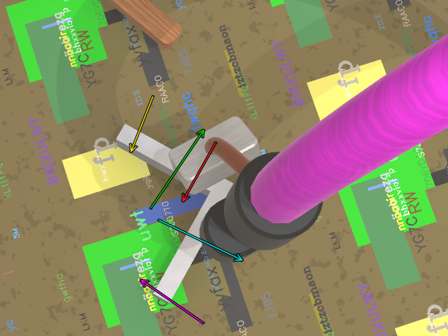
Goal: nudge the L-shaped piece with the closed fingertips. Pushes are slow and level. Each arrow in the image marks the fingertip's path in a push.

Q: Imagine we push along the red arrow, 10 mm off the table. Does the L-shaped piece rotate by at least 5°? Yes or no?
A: No
